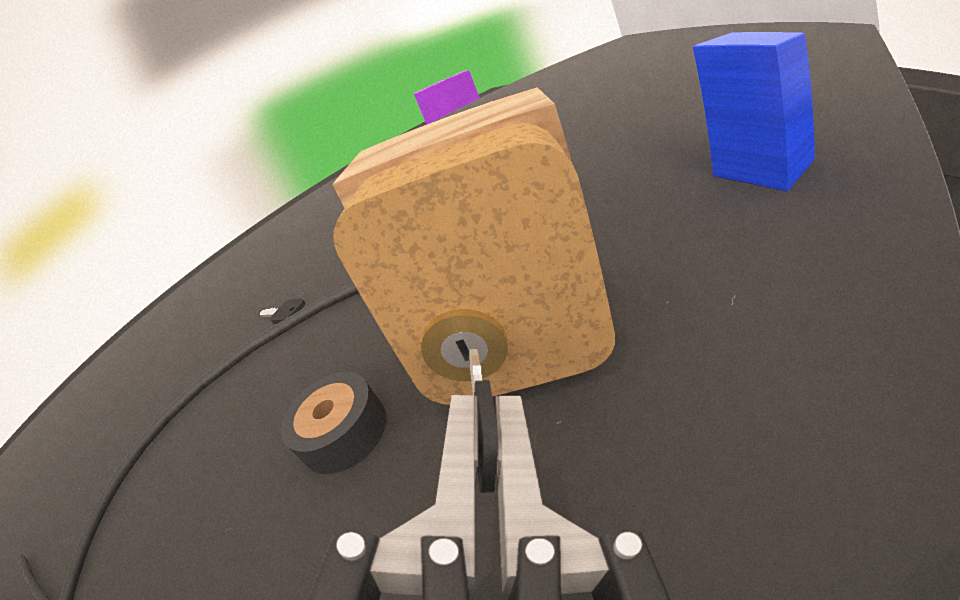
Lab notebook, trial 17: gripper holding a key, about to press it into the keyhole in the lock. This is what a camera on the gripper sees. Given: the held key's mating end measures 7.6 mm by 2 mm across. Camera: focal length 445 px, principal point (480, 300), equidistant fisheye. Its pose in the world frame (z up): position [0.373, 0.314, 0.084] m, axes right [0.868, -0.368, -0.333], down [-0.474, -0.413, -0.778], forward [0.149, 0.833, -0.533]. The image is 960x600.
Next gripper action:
Tilt the key's rear end 5° left and 2° to the far side, pivoting on its tip. Twist it 22° counterclockwise, as seen from its rear end. Move the key 3 mm left and 4 mm to the far side. Then push it straight in.

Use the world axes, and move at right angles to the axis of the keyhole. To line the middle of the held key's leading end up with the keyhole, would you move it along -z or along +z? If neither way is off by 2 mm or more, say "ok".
-z

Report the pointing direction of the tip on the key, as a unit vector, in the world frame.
[0.30, 0.96, -0.01]

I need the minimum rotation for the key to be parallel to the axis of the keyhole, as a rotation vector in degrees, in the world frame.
[0, 0, -5]

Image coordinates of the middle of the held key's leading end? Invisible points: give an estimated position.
(473, 352)

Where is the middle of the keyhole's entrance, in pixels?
(464, 350)

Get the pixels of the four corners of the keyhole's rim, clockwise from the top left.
(455, 341), (463, 338), (473, 359), (465, 361)

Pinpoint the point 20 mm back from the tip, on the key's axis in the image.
(480, 404)

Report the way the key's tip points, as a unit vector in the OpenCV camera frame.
[-0.09, -0.53, 0.84]

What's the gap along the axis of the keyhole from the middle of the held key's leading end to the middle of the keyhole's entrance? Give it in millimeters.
5 mm

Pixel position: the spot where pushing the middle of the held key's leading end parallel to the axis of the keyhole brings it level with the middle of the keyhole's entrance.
(473, 340)

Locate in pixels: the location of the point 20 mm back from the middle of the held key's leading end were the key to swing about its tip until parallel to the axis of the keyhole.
(473, 406)

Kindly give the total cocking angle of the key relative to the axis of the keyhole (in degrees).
5
